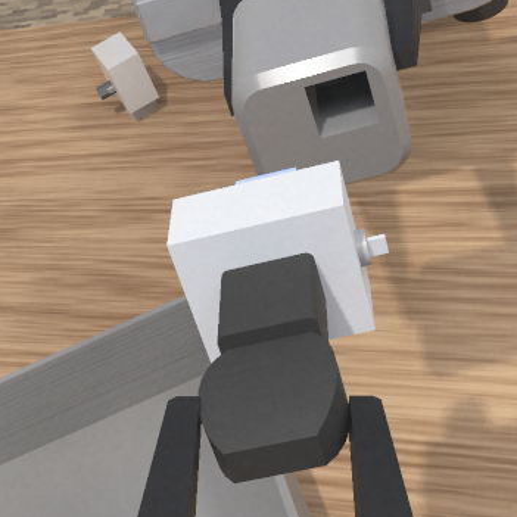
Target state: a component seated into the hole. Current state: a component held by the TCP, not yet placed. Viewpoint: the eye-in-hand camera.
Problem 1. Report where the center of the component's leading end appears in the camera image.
(273, 189)

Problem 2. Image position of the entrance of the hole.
(342, 105)

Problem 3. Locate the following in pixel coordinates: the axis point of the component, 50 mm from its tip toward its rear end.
(274, 362)

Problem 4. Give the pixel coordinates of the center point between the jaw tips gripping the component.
(274, 407)

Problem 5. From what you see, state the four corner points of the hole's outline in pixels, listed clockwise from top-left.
(304, 87), (365, 70), (379, 122), (320, 138)

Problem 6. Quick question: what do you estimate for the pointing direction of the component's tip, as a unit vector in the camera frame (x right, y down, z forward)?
[-0.01, -0.62, 0.79]

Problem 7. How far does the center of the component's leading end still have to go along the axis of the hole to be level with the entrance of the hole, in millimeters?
21.2 mm

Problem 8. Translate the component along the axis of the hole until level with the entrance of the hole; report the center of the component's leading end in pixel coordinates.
(271, 121)

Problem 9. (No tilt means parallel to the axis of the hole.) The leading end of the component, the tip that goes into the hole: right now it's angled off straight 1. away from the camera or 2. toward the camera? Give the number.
1

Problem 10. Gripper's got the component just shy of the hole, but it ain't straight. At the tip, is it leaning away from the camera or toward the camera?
Away

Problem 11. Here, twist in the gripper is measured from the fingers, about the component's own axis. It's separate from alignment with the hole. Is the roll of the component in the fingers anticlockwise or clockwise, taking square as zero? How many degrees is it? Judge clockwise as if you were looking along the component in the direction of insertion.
Anticlockwise, 15 degrees

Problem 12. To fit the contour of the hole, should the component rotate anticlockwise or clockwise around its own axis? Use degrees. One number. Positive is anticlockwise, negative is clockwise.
2

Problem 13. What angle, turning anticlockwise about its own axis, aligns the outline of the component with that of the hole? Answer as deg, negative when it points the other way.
2

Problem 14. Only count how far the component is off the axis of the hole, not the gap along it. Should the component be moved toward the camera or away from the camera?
toward the camera

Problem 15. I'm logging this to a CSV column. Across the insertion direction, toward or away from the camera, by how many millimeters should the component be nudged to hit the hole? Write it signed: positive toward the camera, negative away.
2.1

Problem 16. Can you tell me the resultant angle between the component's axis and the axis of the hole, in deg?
8 degrees
